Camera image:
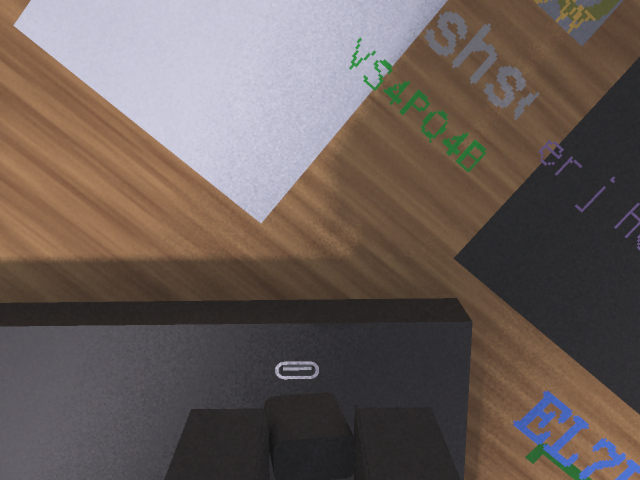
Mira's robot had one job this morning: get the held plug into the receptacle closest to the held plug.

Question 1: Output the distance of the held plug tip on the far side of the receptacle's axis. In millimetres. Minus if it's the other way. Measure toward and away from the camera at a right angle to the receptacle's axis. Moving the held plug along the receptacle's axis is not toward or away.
-1

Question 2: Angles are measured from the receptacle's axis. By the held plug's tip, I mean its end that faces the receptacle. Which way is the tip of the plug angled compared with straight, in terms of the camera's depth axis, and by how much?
Away from the camera, 5.7°

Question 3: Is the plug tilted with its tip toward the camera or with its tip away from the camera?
It's tilted 5.7° with its tip away from the camera.

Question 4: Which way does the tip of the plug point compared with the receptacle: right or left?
Left

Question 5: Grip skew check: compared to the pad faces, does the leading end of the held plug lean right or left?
Left

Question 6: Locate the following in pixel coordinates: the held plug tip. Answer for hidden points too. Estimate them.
(295, 398)

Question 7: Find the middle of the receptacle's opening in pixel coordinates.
(297, 370)

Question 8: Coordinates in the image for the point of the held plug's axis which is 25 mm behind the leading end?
(314, 455)

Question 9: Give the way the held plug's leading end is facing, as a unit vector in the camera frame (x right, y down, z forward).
[-0.15, -0.15, 0.98]

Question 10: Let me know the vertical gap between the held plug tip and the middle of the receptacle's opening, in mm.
15 mm

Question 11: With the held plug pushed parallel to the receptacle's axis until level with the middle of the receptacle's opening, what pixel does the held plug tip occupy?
(297, 366)

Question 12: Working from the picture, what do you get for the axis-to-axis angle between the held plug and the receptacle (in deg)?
10.0°
